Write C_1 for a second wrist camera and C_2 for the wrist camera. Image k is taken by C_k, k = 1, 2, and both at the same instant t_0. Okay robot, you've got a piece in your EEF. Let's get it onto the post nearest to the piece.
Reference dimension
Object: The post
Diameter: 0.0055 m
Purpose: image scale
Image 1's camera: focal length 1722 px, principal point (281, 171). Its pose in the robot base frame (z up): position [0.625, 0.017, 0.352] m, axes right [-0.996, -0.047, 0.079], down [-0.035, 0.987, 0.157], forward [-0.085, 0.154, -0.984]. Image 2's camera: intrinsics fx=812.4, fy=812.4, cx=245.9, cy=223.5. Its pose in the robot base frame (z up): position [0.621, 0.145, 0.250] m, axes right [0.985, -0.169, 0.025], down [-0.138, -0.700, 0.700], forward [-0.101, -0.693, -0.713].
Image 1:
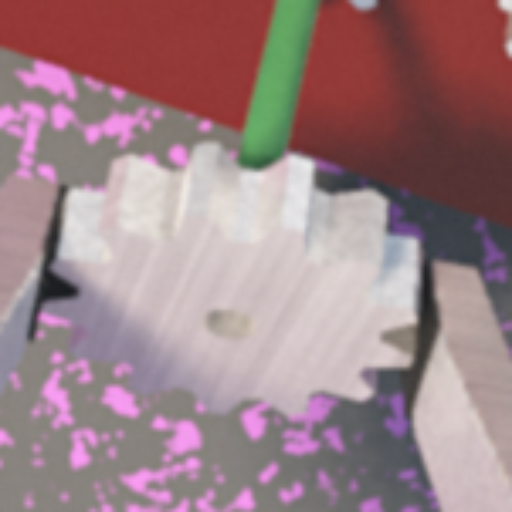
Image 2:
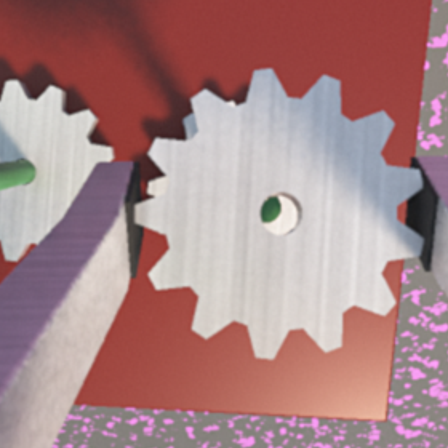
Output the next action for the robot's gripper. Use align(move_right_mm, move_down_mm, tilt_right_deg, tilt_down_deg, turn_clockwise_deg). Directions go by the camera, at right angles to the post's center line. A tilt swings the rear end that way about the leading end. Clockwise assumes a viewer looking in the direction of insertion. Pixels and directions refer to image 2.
align(0.1, -0.2, 5, 7, 0)
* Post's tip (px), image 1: (258, 169)
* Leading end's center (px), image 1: (238, 256)
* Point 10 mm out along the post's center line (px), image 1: (244, 229)
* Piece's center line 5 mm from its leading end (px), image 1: (233, 292)
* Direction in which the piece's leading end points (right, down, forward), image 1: [0.11, -0.80, 0.59]
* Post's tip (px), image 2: (266, 207)
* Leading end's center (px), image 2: (277, 215)
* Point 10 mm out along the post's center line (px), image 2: (274, 212)
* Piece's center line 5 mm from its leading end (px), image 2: (279, 214)
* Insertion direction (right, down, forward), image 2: [-0.11, -0.10, 0.99]
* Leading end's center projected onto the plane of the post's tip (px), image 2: (265, 208)
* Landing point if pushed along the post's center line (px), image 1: (259, 168)
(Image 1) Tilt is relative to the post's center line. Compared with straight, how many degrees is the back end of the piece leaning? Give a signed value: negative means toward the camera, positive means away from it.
+7°
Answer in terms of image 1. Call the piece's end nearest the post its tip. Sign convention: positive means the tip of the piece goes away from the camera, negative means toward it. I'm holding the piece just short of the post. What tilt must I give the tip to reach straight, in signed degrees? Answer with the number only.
7
